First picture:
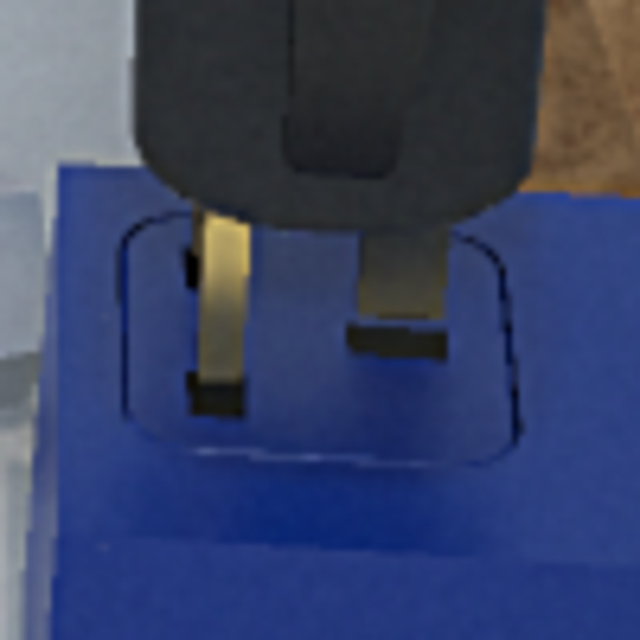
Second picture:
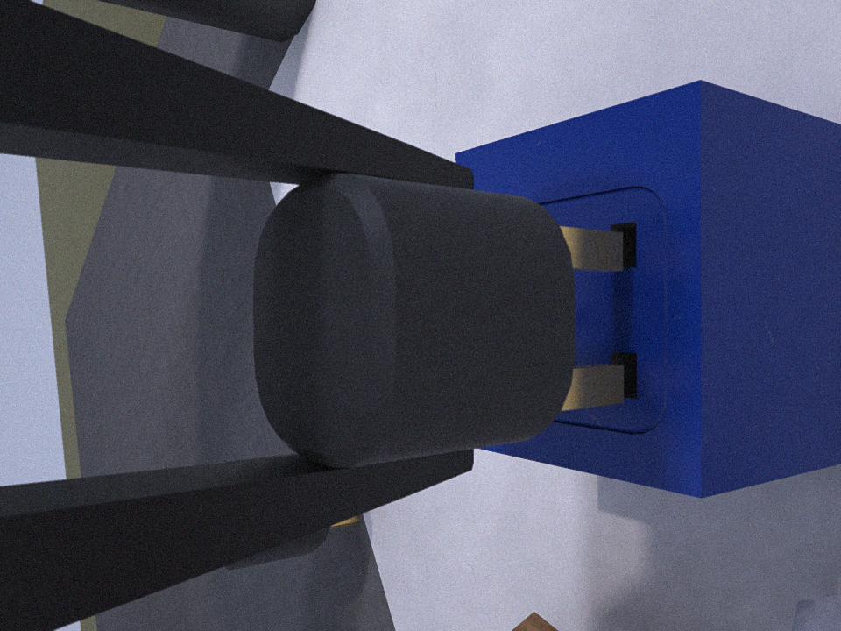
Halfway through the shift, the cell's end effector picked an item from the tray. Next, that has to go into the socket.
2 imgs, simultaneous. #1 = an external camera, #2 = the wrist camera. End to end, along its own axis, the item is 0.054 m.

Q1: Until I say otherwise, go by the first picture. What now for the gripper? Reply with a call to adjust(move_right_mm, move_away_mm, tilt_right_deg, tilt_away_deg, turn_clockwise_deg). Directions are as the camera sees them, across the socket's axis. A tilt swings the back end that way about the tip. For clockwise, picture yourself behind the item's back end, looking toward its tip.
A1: adjust(0.1, -1.3, 2, 0, 0)
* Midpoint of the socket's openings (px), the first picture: (316, 337)
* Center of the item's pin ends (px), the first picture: (318, 307)
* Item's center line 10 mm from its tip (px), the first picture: (325, 215)
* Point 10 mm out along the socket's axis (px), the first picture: (326, 245)
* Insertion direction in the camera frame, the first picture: [-0.06, 0.85, 0.53]
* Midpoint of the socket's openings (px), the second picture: (580, 311)
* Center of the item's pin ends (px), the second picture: (571, 318)
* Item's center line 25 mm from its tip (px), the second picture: (466, 319)
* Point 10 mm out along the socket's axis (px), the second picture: (541, 310)
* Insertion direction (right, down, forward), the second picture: [0.82, 0.00, 0.58]
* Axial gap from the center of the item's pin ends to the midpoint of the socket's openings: 0.25 cm
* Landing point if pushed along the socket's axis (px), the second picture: (580, 318)
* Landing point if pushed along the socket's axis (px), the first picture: (316, 330)
